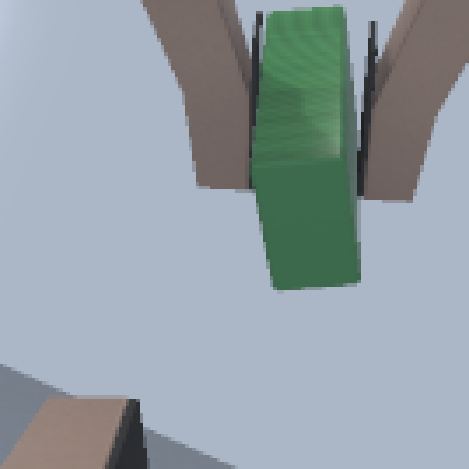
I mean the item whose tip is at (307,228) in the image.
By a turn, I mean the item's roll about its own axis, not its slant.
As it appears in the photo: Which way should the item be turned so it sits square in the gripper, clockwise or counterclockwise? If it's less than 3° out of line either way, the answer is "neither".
Clockwise

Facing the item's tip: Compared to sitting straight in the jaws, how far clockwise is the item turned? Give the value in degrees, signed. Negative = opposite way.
-10
